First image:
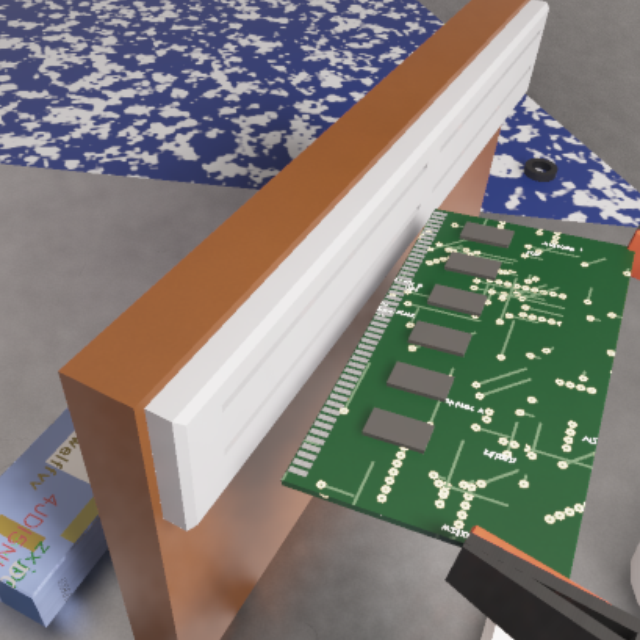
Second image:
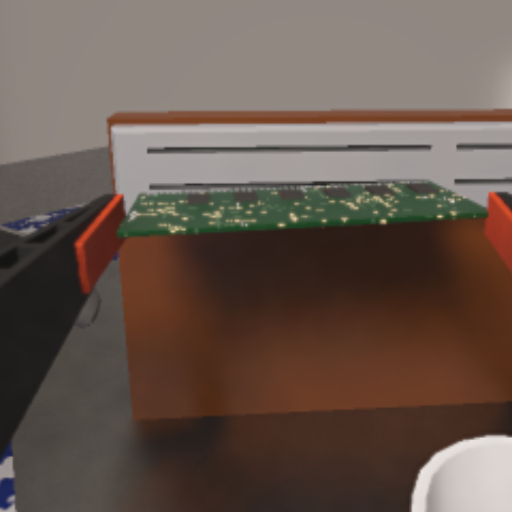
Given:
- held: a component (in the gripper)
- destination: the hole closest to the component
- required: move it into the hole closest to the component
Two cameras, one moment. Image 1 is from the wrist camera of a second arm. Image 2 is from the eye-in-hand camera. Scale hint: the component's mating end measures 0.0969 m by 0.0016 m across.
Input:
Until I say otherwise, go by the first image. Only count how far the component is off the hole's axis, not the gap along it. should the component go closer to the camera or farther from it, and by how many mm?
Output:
farther from the camera, 1.5 mm

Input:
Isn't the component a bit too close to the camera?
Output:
Yes

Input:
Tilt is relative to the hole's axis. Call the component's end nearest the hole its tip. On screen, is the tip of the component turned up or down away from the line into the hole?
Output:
down

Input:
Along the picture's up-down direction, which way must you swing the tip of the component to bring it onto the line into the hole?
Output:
Upward

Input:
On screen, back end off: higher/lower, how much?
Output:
Higher, 6.9°
